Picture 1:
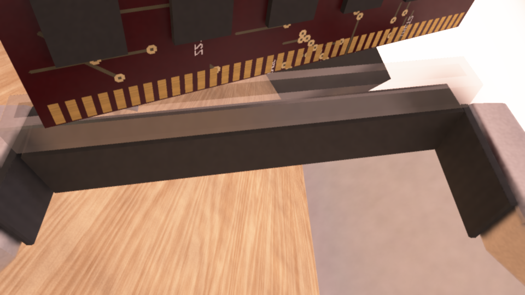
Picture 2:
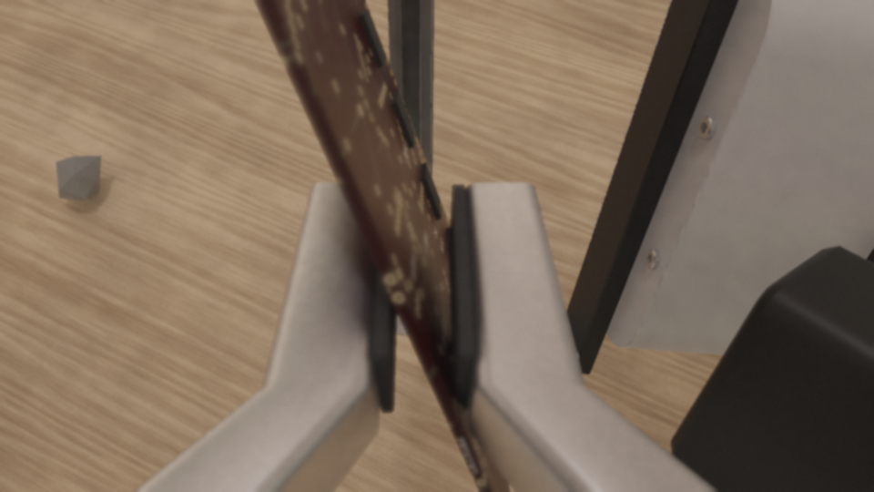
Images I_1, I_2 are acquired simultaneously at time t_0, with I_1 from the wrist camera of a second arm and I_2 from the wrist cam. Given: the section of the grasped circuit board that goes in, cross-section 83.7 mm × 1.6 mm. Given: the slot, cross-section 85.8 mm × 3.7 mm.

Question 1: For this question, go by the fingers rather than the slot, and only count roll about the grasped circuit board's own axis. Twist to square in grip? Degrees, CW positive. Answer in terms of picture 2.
+20°
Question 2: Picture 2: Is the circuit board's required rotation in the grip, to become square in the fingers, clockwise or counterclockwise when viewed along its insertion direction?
Clockwise
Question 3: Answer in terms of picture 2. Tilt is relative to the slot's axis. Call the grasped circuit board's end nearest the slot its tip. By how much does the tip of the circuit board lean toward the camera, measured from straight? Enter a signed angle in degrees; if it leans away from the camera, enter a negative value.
-7°
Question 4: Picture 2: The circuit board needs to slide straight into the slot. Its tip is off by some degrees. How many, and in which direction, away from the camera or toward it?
7 degrees, away from the camera.
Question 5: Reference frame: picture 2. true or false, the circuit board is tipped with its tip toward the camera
false
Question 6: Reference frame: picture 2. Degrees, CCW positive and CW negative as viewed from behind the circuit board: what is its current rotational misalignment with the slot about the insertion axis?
20°
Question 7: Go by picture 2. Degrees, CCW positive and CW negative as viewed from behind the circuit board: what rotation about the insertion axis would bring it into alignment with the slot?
-20°
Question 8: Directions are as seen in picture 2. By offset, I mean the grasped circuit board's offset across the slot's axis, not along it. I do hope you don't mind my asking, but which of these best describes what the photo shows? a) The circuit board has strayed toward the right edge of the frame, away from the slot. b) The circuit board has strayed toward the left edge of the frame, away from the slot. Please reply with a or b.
a
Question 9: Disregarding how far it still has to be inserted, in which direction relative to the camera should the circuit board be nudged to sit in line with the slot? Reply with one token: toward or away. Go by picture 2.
away
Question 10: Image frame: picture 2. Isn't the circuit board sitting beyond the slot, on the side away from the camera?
No
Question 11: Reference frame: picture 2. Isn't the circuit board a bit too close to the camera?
Yes
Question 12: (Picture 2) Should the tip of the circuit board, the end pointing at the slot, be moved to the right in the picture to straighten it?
No
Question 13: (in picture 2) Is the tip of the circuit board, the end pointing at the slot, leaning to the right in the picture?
Yes
